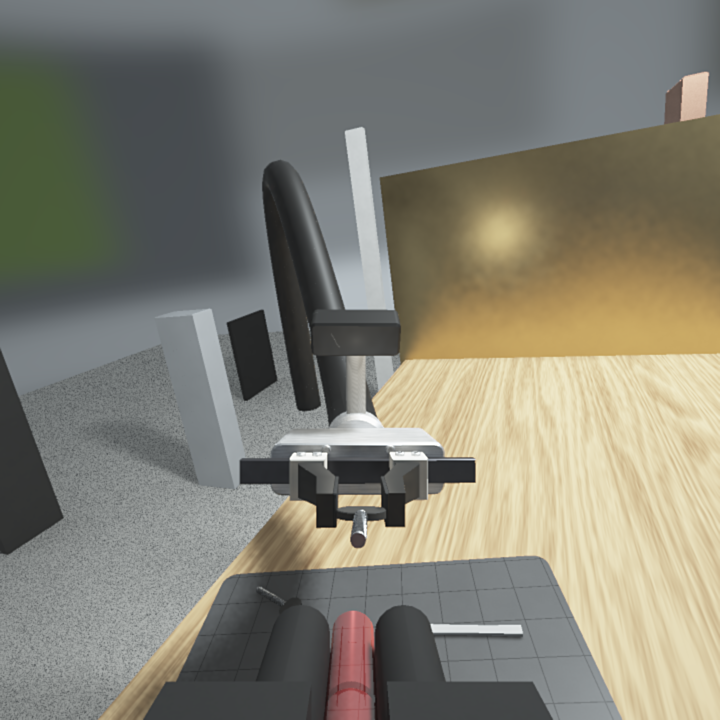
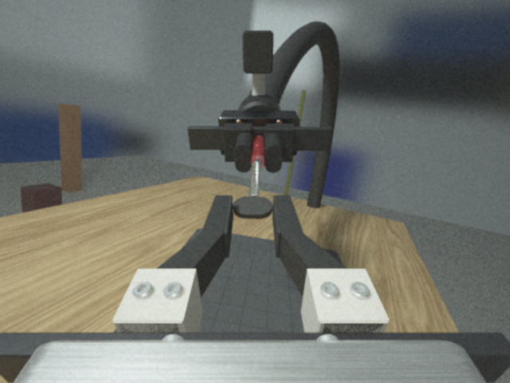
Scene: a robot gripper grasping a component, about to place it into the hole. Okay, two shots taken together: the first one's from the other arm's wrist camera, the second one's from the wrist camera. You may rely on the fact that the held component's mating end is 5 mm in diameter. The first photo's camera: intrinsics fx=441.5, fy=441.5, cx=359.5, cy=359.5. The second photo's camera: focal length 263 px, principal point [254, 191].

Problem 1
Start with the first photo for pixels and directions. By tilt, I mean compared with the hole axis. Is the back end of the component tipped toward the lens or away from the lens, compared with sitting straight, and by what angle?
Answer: Away from the lens, 8°
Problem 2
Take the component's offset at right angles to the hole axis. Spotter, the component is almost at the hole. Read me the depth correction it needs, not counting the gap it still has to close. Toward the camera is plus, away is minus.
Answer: -10.6 mm
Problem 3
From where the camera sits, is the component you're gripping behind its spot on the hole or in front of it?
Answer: In front
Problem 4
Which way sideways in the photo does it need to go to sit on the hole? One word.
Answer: left
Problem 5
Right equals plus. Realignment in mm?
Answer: -0.9 mm
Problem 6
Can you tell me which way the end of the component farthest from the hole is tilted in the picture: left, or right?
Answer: Right
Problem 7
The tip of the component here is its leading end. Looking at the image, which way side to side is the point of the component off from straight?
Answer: Left
